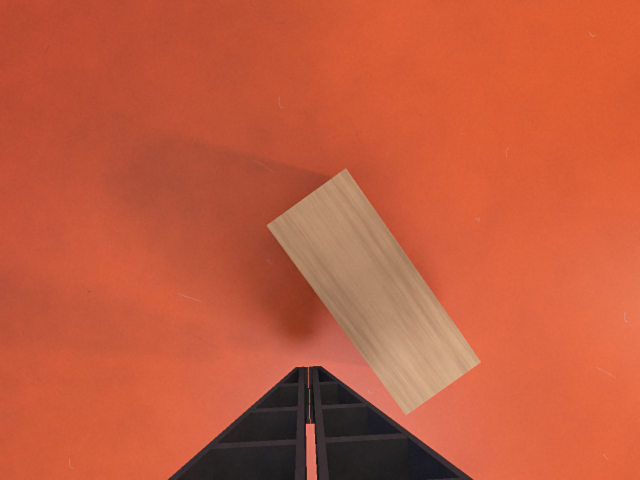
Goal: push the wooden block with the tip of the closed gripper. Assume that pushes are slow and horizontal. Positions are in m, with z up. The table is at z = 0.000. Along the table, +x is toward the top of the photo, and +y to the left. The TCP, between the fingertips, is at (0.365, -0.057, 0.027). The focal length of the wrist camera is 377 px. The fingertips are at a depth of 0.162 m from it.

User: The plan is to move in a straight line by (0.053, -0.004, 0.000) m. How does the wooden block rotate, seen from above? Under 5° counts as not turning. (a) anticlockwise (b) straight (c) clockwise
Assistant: c

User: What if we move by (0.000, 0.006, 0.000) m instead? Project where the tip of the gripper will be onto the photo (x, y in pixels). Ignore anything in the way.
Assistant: (294, 385)
